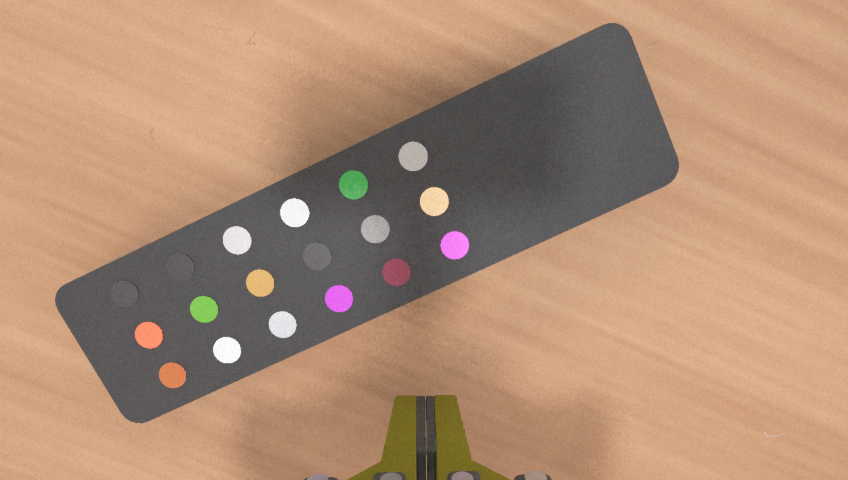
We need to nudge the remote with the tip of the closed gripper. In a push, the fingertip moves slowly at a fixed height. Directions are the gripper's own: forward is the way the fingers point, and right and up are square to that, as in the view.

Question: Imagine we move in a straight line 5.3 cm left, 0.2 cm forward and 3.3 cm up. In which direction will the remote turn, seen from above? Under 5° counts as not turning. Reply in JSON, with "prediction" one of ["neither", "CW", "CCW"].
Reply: {"prediction": "CW"}
